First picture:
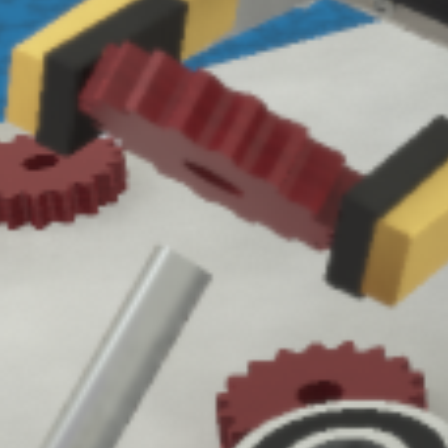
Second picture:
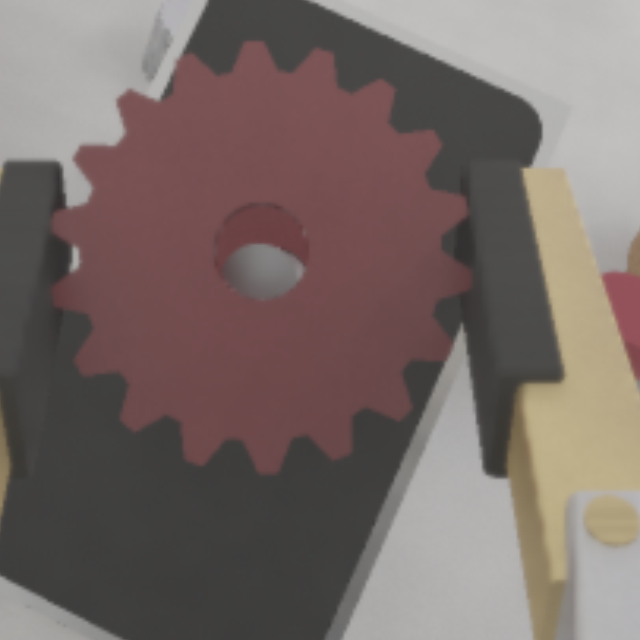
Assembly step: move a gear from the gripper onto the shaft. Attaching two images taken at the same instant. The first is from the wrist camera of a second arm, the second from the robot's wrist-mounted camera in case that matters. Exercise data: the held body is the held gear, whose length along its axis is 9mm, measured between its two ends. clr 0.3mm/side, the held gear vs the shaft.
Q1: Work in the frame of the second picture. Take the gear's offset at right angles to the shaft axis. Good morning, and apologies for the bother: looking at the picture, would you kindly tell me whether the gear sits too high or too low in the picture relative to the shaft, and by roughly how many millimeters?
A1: Too high, by 3.5 mm
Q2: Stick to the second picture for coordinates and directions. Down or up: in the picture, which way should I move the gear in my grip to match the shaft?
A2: down
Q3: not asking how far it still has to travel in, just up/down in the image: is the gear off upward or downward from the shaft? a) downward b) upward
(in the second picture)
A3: b
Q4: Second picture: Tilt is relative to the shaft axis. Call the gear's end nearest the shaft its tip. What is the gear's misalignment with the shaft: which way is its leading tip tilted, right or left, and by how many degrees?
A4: Left, 2 degrees
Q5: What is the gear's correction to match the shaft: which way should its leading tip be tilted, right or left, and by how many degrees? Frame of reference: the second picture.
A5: Right, 2 degrees
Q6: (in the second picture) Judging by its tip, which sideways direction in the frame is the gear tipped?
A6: Left
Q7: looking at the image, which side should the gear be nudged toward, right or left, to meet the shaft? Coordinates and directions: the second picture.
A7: left
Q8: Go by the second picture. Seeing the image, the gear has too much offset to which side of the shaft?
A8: The right
